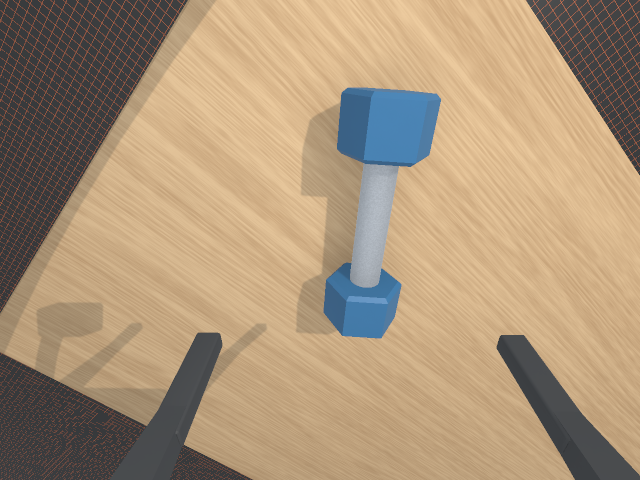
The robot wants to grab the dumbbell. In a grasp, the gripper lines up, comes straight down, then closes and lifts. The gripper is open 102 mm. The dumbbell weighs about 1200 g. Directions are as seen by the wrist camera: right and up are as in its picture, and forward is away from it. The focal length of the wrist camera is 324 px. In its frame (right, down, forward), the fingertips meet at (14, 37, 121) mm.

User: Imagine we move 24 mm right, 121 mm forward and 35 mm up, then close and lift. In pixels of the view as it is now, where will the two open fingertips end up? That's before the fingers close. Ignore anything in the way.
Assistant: (303, 242) and (440, 242)

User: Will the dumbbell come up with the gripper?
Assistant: No.

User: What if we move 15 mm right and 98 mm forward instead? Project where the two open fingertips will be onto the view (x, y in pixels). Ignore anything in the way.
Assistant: (288, 294) and (439, 295)

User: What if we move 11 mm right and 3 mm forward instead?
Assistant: (253, 336) and (522, 338)
